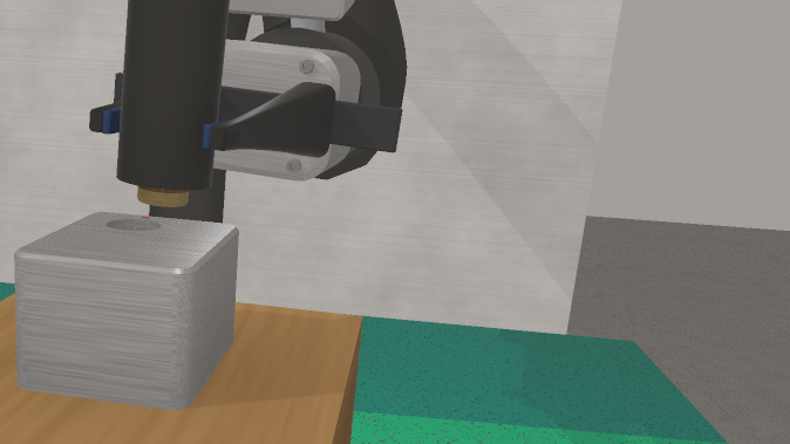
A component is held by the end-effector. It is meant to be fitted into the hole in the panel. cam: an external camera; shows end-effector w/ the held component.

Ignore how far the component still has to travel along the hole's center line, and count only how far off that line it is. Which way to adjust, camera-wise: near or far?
Far.
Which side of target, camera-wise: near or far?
Near.
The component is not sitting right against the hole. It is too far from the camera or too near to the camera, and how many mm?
Too near to the camera, by 4.2 mm.
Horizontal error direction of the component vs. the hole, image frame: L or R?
R
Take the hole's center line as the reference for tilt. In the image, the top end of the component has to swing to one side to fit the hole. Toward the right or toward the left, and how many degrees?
Toward the left, 3.1°
